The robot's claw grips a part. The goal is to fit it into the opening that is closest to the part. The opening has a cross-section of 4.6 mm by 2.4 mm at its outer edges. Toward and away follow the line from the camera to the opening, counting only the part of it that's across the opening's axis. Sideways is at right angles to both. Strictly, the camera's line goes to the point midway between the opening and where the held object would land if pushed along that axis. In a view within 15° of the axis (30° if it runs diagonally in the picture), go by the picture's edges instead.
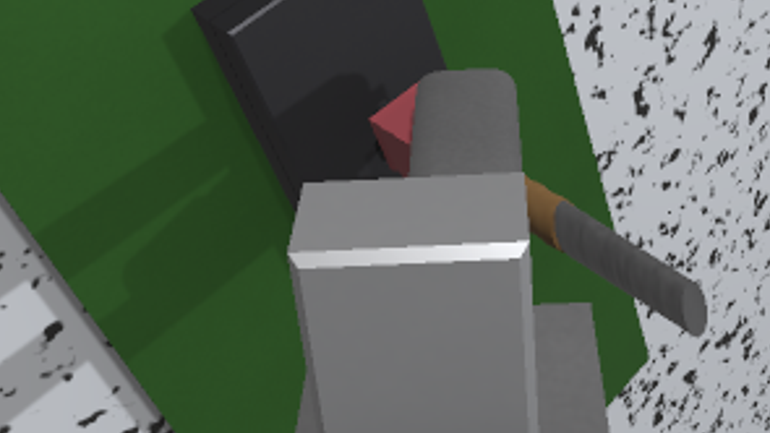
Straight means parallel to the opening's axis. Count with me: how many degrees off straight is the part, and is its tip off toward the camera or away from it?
4.8 degrees, away from the camera.
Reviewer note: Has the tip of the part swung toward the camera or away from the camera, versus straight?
The tip has swung 4.8° away from the camera.
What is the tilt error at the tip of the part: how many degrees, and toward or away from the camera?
4.8° away from the camera
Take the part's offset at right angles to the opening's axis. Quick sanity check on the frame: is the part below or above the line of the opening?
Above
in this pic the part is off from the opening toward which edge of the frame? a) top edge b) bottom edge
a
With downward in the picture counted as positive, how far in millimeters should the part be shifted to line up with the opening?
+4 mm
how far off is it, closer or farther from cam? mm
closer, 4 mm
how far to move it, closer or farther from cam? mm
farther, 4 mm
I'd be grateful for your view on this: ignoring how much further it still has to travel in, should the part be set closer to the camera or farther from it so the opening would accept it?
farther
